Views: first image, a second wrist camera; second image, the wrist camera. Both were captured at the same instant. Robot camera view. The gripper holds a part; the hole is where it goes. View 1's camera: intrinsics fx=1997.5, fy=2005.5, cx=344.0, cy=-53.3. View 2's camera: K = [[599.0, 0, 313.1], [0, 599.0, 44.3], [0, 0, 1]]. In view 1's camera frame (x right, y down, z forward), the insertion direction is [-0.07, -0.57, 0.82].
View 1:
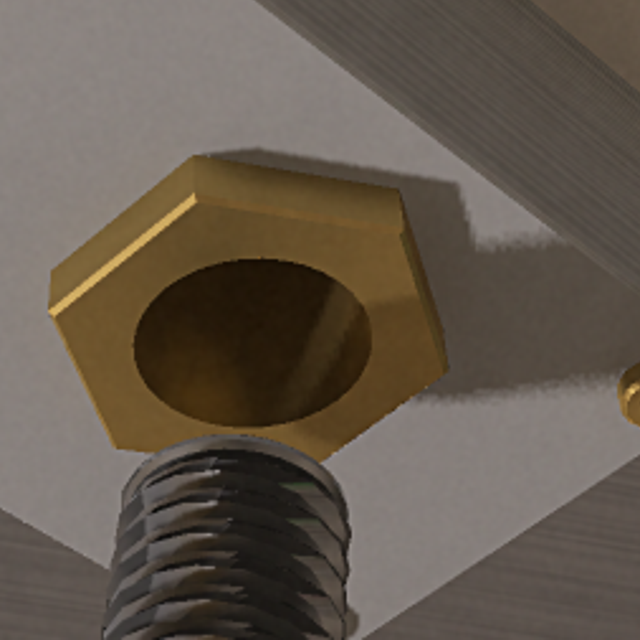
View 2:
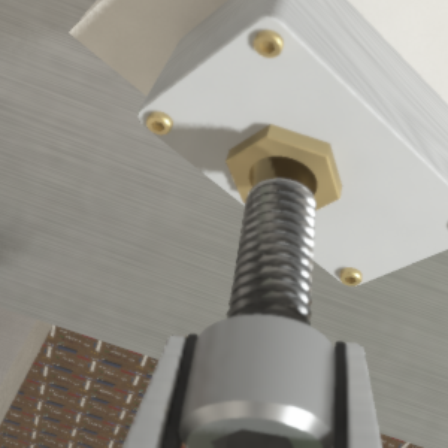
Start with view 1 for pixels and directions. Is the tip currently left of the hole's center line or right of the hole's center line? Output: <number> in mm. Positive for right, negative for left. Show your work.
Tip at (237,506), hole at (253,346)
Gap along the axis ≈ 10.0 mm
Pushed straight in, it lands at (233,394)
Its miss has a component of 22.2 px left
Scale that way ≈ 13.95 px/mm
Offset = 22.2 / 13.95 = 1.6 mm
Answer: -1.6
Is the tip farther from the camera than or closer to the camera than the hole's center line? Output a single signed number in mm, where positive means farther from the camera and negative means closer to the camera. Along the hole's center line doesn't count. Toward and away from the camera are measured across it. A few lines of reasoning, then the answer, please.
View 1: tip at (237,506), hole at (253,346)
View 2: tip at (281,200), hole at (282,181)
Let g be the gap along the axis, d the offset away from view 1's camera, and s the offset to the right in view 1
s ≈ -1.6 mm
In view 1 it looks 10.6 mm out along the axis: 0.72 g + 0.69 d + 0.01 s = 10.6
In view 2 it looks 4.3 mm out along the axis: 0.75 g - 0.65 d + 0.12 s = 4.3
Solving: g = 10.1 mm, d = 4.8 mm
Answer: 4.8
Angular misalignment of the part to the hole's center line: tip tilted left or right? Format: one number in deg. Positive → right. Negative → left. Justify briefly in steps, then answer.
Tip at (237,506)
10 mm back along its center line: (224,631)
If it were straight, that would be at (241,630)
The difference has a component of 17.1 px left
At about 15.59 px/mm, that's 17.1 / 15.59 = 1.1 mm
Its tail end leans asin(1.1 / 10) = 6° that way, so its tip points right
Answer: 6
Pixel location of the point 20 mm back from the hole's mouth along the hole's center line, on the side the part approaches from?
(264,580)
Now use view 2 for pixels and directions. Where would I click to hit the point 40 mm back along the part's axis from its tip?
(261,386)
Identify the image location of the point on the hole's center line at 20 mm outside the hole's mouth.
(265,250)
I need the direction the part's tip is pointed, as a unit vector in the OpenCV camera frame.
[0.04, -0.57, 0.82]
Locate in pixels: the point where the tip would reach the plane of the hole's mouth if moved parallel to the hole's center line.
(289,168)
